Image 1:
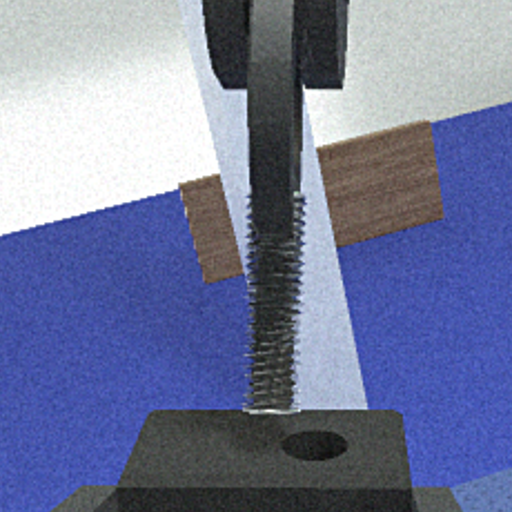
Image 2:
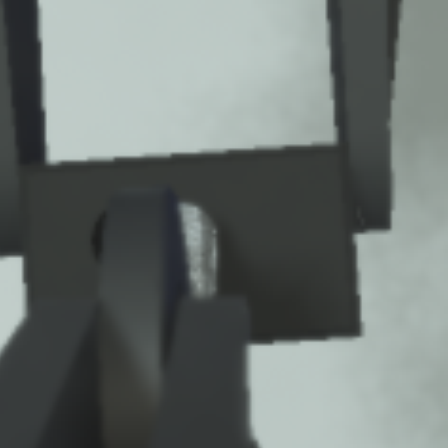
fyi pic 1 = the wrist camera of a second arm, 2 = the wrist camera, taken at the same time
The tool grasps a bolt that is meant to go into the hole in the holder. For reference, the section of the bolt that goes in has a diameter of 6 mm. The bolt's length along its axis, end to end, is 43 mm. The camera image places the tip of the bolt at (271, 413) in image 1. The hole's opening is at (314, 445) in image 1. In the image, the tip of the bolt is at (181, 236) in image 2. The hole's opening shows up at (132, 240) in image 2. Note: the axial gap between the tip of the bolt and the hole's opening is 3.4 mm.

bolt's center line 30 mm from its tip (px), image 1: (279, 101)
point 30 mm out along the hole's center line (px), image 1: (311, 133)
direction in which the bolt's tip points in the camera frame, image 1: [-0.03, 1.00, 0.06]
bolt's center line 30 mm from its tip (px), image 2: (156, 399)
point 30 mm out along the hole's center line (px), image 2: (93, 220)
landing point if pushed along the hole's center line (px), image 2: (183, 238)
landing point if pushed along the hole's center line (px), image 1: (272, 444)

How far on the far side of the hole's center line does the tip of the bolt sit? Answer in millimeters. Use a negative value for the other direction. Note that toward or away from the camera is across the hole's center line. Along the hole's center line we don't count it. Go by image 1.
0

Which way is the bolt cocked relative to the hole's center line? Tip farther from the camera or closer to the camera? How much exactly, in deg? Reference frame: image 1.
closer, 22°

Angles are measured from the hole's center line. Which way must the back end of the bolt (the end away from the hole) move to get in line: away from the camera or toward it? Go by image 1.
Toward it

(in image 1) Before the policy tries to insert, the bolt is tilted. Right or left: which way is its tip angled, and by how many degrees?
Left, 3 degrees

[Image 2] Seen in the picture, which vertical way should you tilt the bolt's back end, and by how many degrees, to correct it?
Up, 22°
